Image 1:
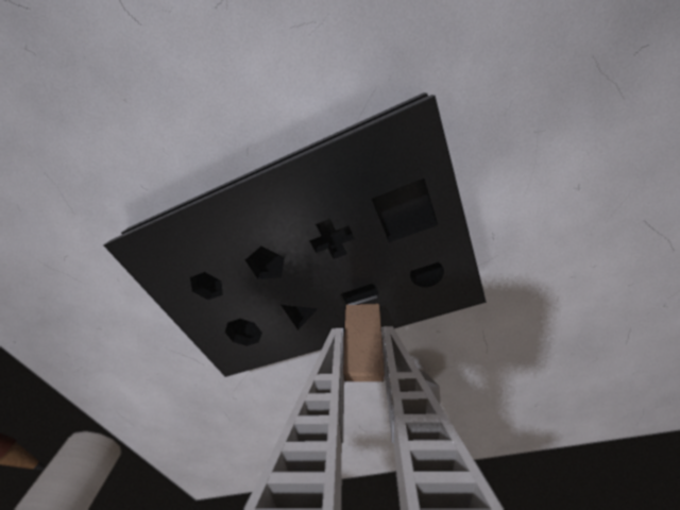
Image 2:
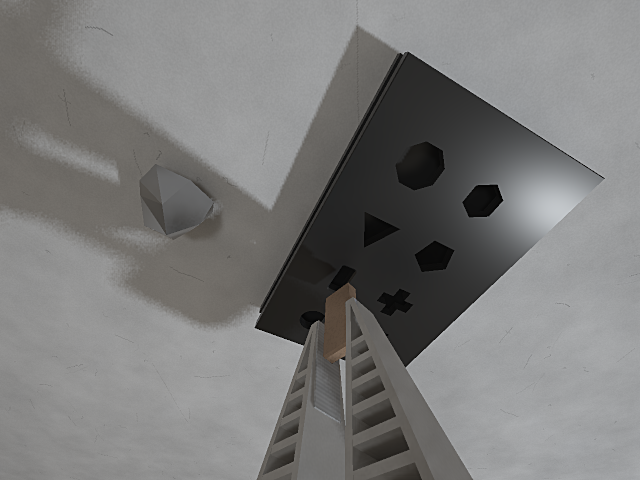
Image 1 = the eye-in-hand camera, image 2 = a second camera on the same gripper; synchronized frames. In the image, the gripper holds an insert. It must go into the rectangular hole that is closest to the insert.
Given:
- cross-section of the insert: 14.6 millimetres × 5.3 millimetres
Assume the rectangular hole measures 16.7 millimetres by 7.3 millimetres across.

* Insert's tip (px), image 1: (362, 307)
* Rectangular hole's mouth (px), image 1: (359, 295)
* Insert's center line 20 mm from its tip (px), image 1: (363, 342)
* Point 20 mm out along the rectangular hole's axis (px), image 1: (360, 324)
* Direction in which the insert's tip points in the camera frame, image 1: [0.05, -0.56, 0.83]
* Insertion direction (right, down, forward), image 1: [0.03, -0.51, 0.86]
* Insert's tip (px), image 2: (340, 292)
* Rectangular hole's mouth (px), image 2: (341, 280)
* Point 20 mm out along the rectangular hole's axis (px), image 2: (343, 307)
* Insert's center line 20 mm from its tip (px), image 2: (341, 322)
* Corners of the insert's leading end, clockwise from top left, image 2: (326, 297), (348, 282), (354, 288), (333, 303)
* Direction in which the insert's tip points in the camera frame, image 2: [0.05, -0.46, 0.89]
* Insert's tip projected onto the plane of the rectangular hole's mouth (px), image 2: (339, 281)
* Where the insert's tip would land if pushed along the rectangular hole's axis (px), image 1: (362, 295)

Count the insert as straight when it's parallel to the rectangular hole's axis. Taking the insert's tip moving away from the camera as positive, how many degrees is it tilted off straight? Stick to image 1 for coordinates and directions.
-3.2°

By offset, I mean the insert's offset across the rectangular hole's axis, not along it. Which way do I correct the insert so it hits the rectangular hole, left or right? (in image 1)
left

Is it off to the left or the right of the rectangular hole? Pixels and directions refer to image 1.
right

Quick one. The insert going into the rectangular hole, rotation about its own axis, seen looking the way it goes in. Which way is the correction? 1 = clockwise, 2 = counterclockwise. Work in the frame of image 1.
2

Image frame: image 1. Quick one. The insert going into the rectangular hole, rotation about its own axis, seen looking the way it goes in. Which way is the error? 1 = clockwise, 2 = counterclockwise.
1

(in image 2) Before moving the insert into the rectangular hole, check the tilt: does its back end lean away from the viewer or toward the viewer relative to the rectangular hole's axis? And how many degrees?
3.4° toward

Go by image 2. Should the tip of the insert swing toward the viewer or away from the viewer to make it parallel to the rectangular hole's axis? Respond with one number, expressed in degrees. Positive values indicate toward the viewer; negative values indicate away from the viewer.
3.4
